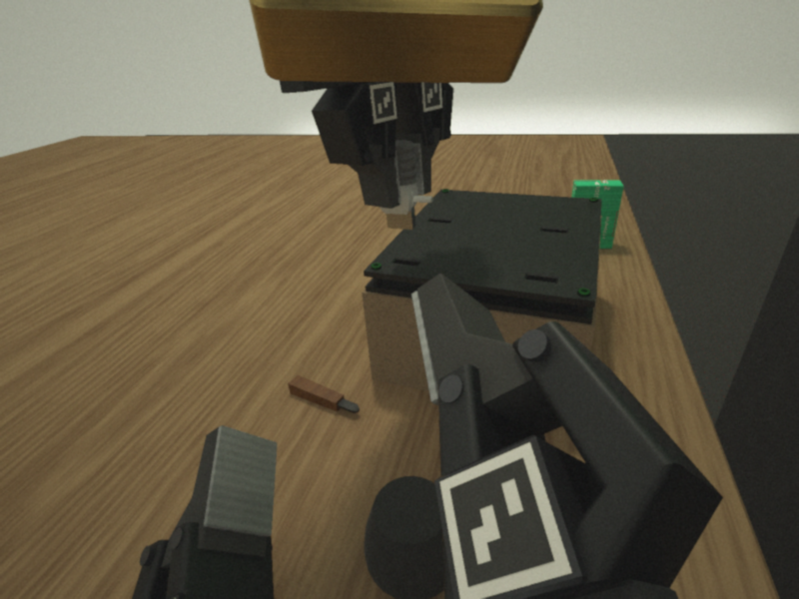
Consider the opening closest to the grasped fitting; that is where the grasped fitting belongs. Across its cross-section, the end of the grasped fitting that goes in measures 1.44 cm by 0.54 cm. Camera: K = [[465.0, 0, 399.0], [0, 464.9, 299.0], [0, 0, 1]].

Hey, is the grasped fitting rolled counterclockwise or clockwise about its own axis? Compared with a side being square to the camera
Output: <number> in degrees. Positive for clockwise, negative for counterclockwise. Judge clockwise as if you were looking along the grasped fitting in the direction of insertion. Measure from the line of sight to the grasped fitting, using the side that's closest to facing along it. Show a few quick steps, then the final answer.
Across its tip, its midline runs from (390, 226) to (413, 227)
Square to the camera, that would run from (389, 228) to (414, 225)
So it's rolled about 23° clockwise
Final answer: 23
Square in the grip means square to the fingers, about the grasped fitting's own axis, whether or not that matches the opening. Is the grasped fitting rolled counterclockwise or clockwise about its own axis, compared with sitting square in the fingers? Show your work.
Across its tip, its midline runs from (390, 226) to (413, 227)
Square in the fingers, that would run from (392, 224) to (411, 229)
So it's rolled about 19° counterclockwise
Final answer: Counterclockwise
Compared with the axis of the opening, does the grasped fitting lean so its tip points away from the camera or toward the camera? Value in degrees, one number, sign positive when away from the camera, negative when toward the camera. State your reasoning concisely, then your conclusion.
If it were straight, the grasped fitting would be seen about 68° from end-on
It's seen about 68° from end-on
Its top leans 68 - 68 = 0°
Final answer: 0
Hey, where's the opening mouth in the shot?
(406, 261)
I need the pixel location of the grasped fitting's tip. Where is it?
(401, 227)
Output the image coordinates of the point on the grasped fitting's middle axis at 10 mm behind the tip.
(400, 209)
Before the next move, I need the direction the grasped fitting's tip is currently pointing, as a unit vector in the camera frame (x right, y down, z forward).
[0.09, 0.86, 0.50]
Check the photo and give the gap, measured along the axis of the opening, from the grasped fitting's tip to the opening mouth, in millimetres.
21.4
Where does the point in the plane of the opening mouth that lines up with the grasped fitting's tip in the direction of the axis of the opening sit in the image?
(404, 262)
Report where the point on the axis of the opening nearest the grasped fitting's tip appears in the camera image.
(404, 226)
